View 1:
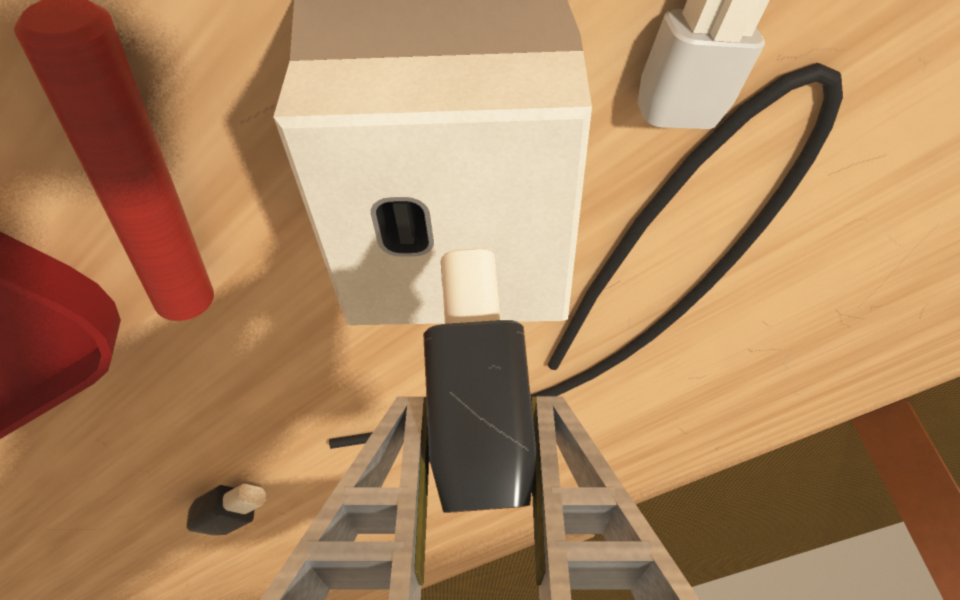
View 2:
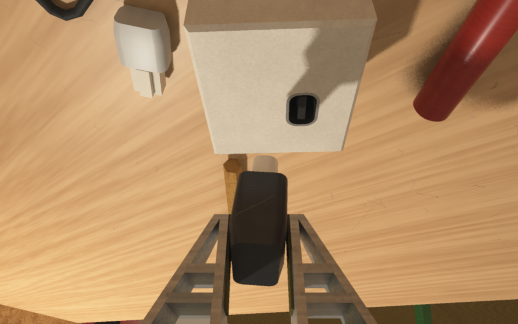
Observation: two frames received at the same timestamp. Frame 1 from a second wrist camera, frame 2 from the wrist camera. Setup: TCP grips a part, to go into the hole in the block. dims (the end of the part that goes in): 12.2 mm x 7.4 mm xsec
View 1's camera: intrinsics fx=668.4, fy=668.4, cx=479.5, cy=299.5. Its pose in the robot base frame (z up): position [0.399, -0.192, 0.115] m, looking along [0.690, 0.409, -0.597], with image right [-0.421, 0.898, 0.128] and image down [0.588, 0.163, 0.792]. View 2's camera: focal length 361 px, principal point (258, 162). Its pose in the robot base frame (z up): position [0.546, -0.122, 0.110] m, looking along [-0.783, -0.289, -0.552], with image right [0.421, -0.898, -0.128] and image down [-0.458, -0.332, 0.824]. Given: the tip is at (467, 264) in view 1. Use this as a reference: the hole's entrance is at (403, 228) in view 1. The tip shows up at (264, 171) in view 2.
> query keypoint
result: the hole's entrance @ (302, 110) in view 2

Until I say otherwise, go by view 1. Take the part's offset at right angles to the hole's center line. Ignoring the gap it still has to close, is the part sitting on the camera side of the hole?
Yes

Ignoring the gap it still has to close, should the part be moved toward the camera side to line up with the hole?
No

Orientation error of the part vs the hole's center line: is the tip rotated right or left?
Left

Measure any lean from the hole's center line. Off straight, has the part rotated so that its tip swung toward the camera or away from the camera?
Toward the camera

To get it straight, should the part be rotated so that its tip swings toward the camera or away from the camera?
Away from the camera

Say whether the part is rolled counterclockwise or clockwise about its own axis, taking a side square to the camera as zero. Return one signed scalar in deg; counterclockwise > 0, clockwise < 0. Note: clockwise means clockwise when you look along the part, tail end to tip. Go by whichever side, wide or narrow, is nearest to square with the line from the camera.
-1
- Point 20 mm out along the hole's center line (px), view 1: (393, 326)
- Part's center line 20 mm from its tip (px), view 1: (478, 404)
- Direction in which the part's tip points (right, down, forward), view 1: [-0.07, -0.95, 0.31]
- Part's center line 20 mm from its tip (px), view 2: (260, 221)
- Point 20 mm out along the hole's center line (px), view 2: (307, 166)
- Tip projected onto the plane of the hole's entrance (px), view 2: (264, 130)
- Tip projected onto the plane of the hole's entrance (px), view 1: (468, 187)

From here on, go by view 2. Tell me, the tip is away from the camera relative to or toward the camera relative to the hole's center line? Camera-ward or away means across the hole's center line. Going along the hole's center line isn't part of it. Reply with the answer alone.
Away

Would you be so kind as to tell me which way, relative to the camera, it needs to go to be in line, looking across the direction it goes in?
Toward the camera
